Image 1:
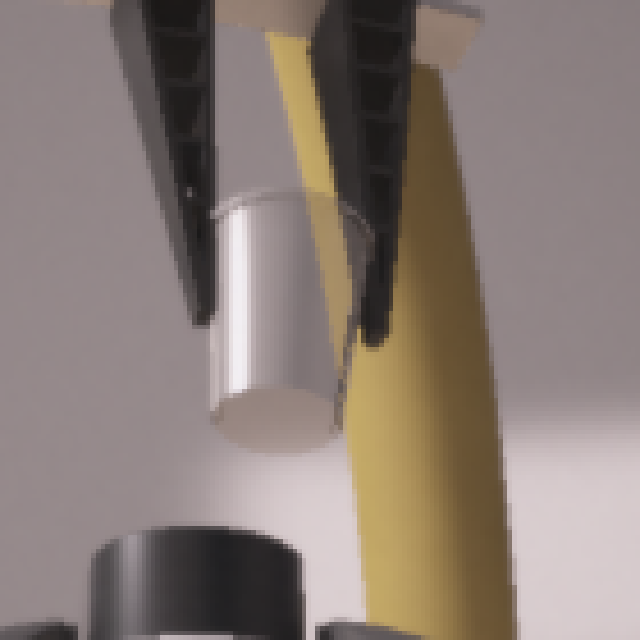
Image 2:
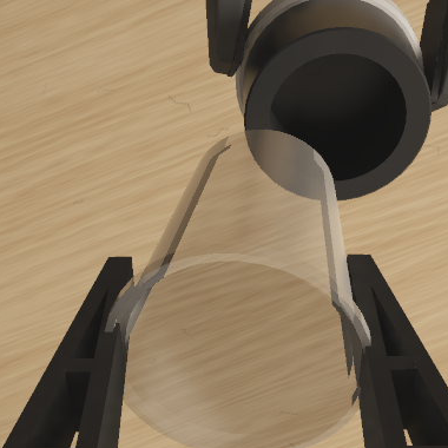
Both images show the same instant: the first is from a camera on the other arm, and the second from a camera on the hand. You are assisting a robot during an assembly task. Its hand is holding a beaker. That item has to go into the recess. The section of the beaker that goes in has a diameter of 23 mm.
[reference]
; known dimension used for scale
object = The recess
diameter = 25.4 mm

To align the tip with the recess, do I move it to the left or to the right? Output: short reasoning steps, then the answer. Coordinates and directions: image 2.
Tip at x=263, y=193, recess at x=337, y=120
Gap along the axis ≈ 27.9 mm
Pushed straight in, it lands at x=259, y=120
Its miss has a component of 77.7 px to the left
Scale that way ≈ 5.43 px/mm
Offset = 77.7 / 5.43 = 14.3 mm
Final answer: right
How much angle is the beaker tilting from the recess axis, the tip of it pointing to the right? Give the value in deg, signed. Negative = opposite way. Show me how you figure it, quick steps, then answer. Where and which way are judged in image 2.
Tip at x=263, y=193
30 mm back along its center line: x=244, y=308
If it were straight, that would be at x=268, y=301
The difference has a component of 25.1 px to the left
At about 7.38 px/mm, that's 25.1 / 7.38 = 3.4 mm
Its back end leans asin(3.4 / 30) = 7° that way, so its tip points to the right
Final answer: 7
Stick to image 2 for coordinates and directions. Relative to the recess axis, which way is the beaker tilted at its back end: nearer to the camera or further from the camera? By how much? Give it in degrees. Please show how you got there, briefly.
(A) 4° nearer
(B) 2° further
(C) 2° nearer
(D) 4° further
Tip at x=263, y=193
30 mm back along its center line: x=244, y=308
If it were straight, that would be at x=268, y=301
The difference has a component of 5.0 px further from the camera
At about 6.04 px/mm, that's 5.0 / 6.04 = 0.8 mm
Its back end leans asin(0.8 / 30) = 2° that way, so its tip points nearer to the camera
Final answer: B
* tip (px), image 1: x=277, y=422
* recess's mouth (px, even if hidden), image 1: x=197, y=564
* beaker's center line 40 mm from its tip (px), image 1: x=288, y=251
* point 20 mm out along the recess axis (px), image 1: x=197, y=454
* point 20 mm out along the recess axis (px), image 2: x=348, y=170
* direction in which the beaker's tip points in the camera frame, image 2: [0.12, -0.62, 0.78]
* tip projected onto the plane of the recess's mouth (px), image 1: x=282, y=571
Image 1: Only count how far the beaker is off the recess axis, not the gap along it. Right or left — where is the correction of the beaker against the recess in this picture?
Left
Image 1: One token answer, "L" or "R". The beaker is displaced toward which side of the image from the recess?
R
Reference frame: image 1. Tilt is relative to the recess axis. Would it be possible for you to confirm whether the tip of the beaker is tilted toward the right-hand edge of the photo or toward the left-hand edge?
It is tilted toward the left-hand edge.
